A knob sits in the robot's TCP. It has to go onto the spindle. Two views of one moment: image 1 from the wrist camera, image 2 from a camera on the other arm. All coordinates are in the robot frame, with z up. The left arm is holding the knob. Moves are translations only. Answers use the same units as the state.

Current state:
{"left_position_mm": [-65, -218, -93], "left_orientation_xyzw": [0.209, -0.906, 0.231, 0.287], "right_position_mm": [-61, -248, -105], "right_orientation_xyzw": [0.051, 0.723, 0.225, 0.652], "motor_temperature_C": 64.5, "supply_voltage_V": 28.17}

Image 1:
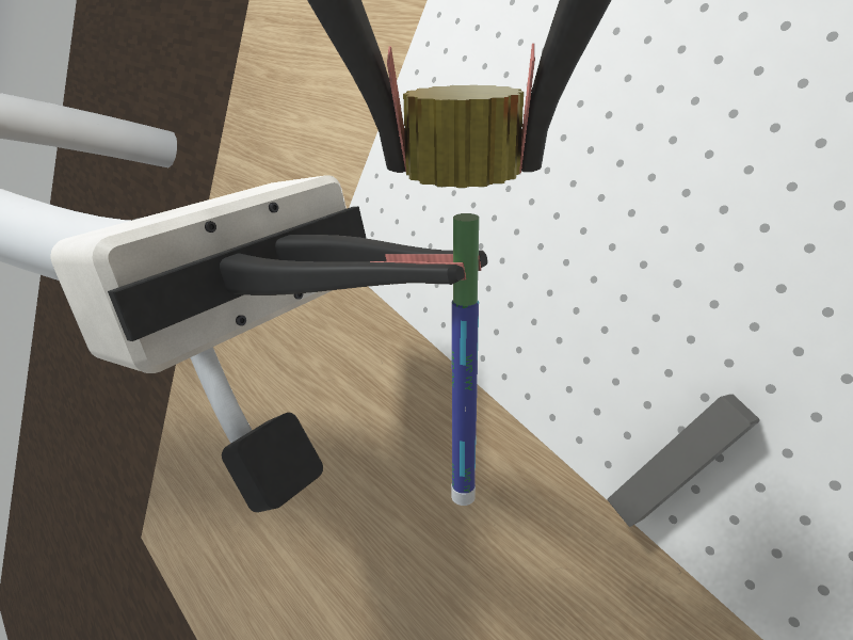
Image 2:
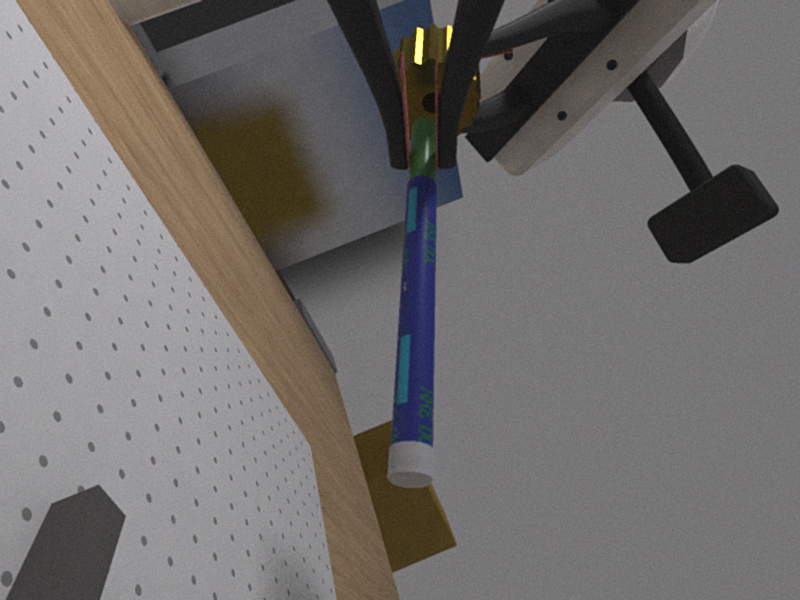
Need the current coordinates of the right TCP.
[-61, -248, -105]
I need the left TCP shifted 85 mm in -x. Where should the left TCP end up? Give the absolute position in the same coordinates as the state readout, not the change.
[-150, -218, -93]
